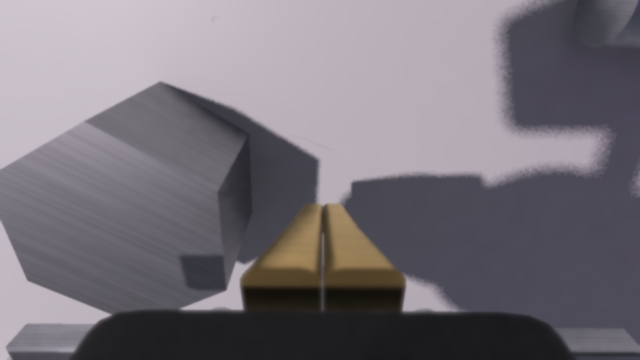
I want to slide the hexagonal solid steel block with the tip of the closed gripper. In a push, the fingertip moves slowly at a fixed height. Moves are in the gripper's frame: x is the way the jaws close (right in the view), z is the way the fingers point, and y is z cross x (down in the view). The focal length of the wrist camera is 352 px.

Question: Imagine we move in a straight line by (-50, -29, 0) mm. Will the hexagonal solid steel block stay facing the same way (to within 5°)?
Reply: No
